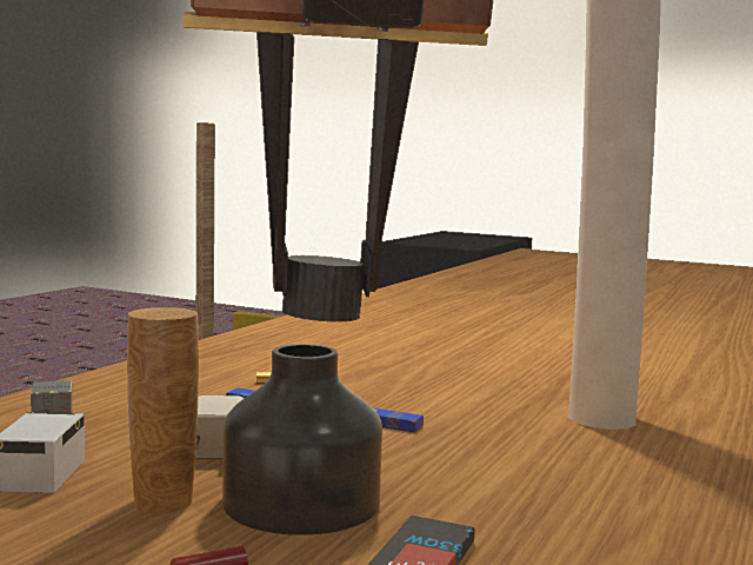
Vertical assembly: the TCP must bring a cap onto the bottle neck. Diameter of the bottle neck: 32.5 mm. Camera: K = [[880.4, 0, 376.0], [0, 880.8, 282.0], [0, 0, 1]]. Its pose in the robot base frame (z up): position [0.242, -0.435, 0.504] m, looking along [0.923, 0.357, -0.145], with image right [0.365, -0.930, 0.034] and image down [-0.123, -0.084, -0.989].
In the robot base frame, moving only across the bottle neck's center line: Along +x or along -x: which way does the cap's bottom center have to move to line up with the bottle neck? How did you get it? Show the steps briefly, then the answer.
Move right ≈ -7.3 mm, along [0.43, -0.90, 0.00]
Move to the far side ≈ -5.5 mm, along [0.90, 0.43, 0.00]
x: -7.3 × 0.43 + -5.5 × 0.9 = -8.1 mm
Answer: -x

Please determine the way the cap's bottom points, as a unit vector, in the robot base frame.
[-0.03, 0.05, -1.00]

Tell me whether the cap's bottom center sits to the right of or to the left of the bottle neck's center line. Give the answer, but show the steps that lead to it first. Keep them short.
Bottom at x=320, y=314, bottle neck at x=305, y=350
Gap along the axis ≈ 17.4 mm
Pushed straight on, it lands at x=320, y=348
Its miss has a component of 14.9 px right
Scale that way ≈ 2.03 px/mm
Offset = 14.9 / 2.03 = 7.3 mm
Answer: Right

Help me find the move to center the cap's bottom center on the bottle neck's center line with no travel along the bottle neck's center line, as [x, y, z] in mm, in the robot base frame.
[-8.1, 4.3, 0.0]

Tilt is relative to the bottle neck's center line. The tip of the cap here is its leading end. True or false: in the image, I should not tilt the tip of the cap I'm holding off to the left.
True

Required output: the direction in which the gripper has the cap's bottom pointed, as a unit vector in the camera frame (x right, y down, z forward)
[-0.09, 0.99, 0.13]

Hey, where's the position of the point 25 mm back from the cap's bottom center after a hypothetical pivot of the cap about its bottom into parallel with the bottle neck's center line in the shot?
x=322, y=264
